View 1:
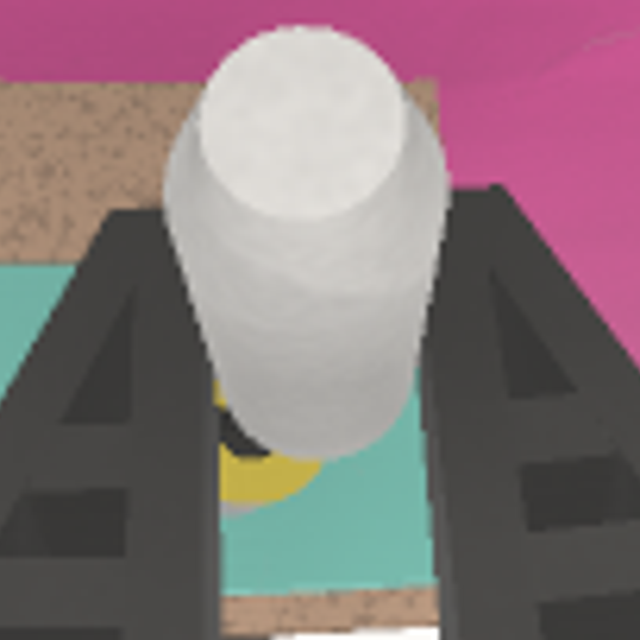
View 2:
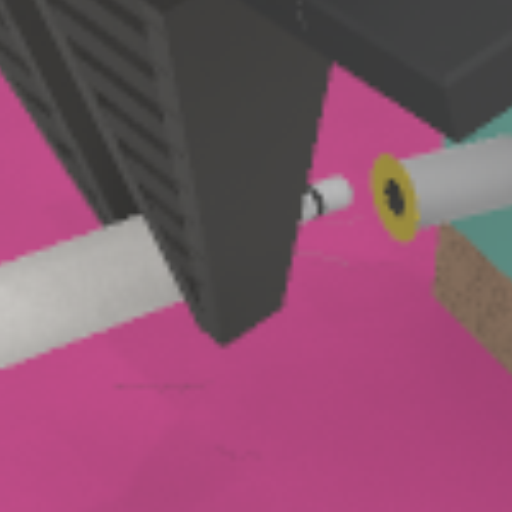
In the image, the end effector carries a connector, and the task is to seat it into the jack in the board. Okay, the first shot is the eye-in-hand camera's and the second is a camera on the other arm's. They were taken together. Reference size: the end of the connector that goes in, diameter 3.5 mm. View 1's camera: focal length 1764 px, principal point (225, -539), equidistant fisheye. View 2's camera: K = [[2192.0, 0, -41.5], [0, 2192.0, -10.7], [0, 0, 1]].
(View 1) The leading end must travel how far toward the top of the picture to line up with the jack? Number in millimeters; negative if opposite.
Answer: 0.0
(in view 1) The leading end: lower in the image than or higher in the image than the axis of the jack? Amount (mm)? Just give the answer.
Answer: 0.0 mm
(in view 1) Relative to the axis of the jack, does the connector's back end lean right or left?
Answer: Left
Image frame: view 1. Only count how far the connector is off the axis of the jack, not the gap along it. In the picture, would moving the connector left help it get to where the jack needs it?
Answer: Yes
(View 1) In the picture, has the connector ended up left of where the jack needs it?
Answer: No
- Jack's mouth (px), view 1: (250, 426)
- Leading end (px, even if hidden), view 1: (319, 414)
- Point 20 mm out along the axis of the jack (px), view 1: (293, 361)
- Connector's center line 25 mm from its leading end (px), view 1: (313, 318)
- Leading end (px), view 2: (345, 189)
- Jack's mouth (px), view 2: (394, 198)
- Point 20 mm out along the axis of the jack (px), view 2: (227, 239)
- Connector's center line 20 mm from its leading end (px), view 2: (192, 246)
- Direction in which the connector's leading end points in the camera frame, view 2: [0.87, -0.26, 0.41]
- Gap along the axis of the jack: 4.1 mm
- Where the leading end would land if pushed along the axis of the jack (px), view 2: (378, 181)
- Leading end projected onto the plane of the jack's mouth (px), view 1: (309, 426)
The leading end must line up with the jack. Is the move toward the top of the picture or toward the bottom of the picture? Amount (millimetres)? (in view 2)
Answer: Down, 2.1 mm
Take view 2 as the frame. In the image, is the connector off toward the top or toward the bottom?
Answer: Top
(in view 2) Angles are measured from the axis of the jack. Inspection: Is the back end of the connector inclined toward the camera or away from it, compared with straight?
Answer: The back end is inclined 6° toward the camera.
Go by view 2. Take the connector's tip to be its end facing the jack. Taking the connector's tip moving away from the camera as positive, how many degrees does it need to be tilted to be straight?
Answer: -6°
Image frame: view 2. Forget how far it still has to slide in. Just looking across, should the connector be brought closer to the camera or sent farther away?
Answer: closer
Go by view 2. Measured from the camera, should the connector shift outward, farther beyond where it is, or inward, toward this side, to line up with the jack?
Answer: Inward
